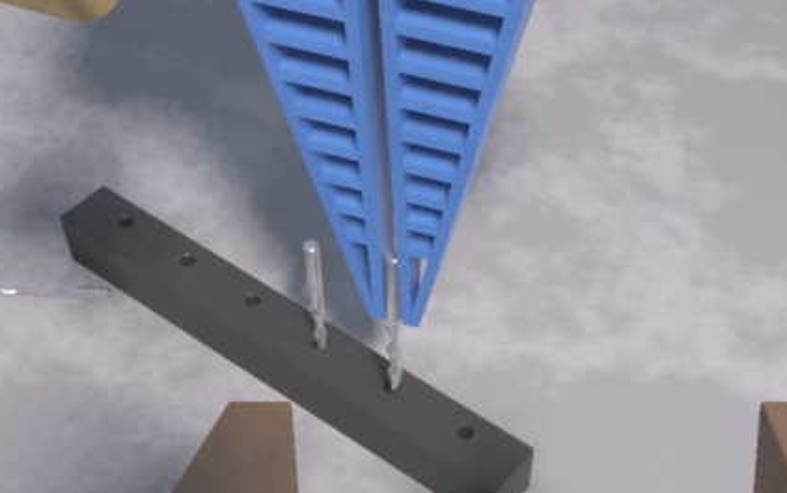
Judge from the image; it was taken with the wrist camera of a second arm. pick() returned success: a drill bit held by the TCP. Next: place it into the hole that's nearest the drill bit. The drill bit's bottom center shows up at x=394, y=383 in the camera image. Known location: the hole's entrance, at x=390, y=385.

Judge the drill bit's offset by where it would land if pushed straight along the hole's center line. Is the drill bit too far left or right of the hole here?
right
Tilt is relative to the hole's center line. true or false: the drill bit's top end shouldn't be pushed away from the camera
false
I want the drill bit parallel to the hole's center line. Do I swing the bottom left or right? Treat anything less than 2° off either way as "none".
none
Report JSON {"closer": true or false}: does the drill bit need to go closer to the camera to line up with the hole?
{"closer": false}
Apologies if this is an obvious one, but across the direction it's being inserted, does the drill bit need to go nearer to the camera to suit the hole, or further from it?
further
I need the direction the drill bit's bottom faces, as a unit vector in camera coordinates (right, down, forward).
[-0.08, 0.61, 0.79]
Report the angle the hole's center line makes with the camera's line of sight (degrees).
37
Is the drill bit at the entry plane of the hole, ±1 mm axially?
No
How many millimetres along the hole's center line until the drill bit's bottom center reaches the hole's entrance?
8 mm
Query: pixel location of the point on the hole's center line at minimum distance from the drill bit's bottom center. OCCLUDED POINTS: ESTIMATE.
x=390, y=366
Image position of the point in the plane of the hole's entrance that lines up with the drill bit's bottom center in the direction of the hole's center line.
x=394, y=402
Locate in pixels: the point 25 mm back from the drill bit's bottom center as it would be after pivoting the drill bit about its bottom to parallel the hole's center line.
x=392, y=321
